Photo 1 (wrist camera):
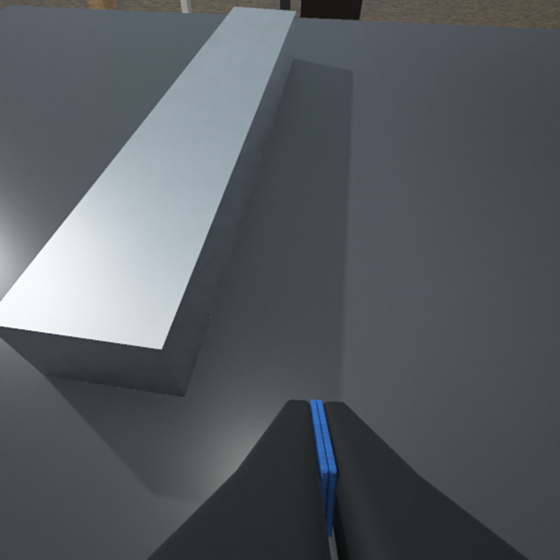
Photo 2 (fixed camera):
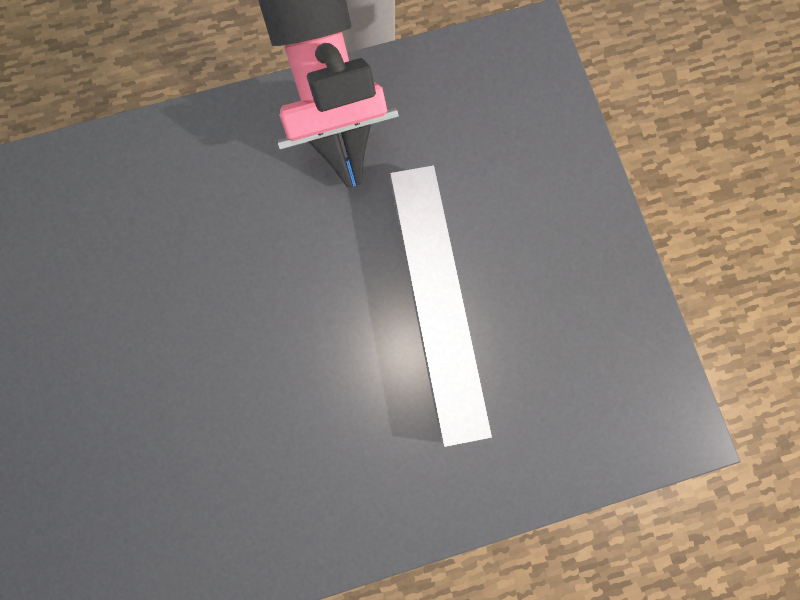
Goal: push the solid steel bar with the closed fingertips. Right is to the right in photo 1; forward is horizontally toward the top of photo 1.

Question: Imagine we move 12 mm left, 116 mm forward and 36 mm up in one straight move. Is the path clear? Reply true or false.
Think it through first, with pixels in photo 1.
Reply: Path of the gripper's tip: (314, 424) to (274, 76)
Height above the table: 8 mm to 43 mm
Nothing is in the way.
Answer: true

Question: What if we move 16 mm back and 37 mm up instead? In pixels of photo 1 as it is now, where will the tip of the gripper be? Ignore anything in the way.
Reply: (348, 459)

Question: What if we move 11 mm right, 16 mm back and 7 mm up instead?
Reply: (374, 492)

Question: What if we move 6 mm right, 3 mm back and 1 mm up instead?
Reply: (341, 433)

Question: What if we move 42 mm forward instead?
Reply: (306, 290)
